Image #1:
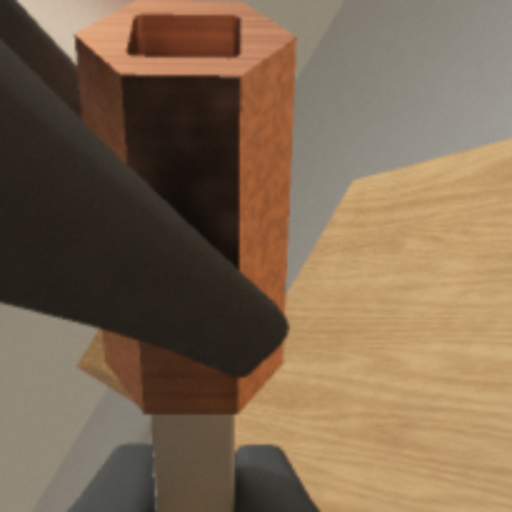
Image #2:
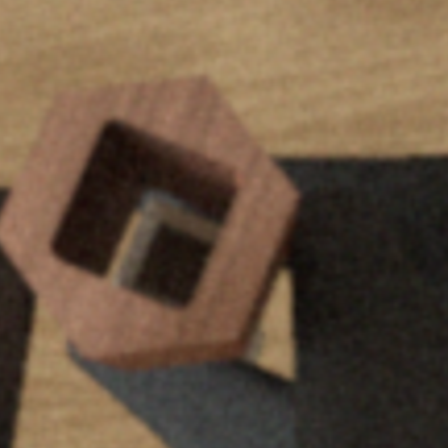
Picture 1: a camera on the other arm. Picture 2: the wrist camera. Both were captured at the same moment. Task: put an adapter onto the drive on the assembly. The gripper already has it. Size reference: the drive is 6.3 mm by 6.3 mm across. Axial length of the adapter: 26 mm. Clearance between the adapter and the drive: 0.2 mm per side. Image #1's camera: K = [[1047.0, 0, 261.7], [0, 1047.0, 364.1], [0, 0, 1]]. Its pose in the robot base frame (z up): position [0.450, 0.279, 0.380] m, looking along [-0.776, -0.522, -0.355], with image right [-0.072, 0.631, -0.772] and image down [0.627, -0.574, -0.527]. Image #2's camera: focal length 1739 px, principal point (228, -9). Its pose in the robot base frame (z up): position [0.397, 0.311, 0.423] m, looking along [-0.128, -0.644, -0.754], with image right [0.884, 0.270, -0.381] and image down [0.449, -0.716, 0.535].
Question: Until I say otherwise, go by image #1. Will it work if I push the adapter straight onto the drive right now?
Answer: Yes. It's lined up and straight, so guide it straight on.
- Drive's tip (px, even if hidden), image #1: (193, 370)
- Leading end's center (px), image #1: (194, 366)
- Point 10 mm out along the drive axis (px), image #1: (189, 260)
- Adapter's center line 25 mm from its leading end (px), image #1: (185, 49)
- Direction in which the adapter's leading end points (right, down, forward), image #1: [-0.02, 0.78, 0.63]
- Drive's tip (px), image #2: (176, 264)
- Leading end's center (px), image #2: (176, 262)
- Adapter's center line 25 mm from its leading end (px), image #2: (147, 215)
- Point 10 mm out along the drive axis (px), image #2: (166, 249)
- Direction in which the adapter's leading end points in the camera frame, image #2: [0.02, 0.23, 0.97]
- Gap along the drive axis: 0 mm
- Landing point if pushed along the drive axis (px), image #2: (176, 262)
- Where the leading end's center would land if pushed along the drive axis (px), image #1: (194, 369)
